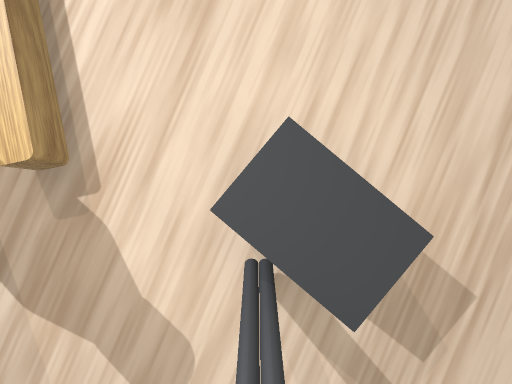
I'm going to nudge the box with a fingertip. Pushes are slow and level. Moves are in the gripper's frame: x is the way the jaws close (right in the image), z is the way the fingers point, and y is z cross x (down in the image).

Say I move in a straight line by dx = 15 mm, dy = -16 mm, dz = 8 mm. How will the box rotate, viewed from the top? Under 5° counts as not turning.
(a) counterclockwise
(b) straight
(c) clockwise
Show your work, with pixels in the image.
The push goes from (258, 267) to (286, 232).
In the image, it goes mostly up.
The center of mass is at (306, 216). Projected to the push's height, it's at (300, 214).
The push's line passes through the center of mass.
Pushing up, through the center of mass, slides it with almost no turn.
Answer: b

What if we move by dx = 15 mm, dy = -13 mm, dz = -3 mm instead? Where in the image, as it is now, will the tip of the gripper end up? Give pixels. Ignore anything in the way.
(289, 251)

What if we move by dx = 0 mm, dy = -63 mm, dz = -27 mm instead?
(257, 165)
